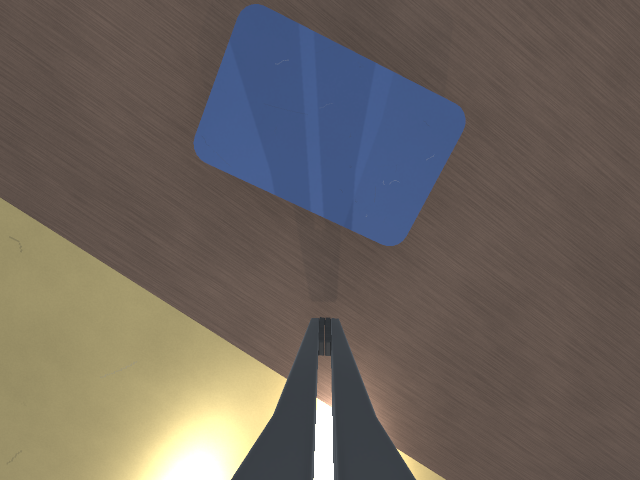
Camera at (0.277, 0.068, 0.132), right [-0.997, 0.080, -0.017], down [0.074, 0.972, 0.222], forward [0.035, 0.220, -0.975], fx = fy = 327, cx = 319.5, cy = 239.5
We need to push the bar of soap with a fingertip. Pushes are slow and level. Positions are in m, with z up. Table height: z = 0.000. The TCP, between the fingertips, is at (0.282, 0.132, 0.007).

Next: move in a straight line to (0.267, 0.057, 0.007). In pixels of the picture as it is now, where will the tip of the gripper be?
(351, 133)

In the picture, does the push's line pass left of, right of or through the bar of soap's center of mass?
Right of it

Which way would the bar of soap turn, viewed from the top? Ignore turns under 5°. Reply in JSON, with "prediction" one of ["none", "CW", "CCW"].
{"prediction": "CCW"}

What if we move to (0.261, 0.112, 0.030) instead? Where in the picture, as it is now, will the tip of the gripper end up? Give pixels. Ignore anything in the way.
(382, 298)
